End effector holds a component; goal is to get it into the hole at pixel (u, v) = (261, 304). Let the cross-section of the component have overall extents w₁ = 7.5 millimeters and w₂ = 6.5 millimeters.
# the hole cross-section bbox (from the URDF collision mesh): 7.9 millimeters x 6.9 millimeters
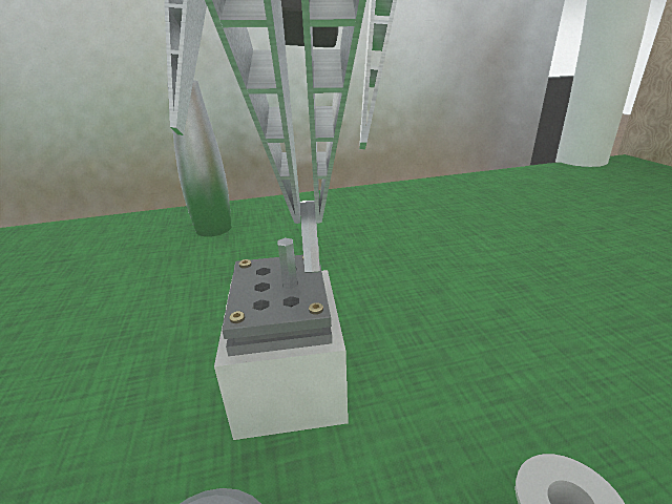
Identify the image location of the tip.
[312, 272]
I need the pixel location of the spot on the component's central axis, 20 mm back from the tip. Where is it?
[309, 226]
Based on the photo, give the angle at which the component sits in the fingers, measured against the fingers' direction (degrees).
55
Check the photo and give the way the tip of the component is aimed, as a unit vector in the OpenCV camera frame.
[0.07, 1.00, 0.01]
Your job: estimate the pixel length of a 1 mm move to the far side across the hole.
1.4
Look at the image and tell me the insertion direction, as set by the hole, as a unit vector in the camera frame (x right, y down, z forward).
[0.04, 0.88, 0.48]
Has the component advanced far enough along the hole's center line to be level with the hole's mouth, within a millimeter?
no
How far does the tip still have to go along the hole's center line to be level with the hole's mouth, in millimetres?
8.3 mm
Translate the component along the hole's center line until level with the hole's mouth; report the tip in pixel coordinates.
[313, 288]
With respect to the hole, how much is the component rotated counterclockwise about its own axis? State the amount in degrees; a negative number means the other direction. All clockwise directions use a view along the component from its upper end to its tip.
-6
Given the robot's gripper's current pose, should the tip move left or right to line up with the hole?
left
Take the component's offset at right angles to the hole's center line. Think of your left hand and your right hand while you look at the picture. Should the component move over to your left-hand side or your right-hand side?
It should move over to the left-hand side.
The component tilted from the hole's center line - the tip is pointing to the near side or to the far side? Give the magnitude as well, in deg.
28° to the near side
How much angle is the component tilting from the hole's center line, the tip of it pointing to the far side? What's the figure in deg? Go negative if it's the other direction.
-28
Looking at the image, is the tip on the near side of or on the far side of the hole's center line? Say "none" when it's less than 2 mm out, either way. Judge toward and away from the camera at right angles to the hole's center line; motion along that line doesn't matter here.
far side
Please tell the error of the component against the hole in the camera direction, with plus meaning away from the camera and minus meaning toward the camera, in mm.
+7.3 mm
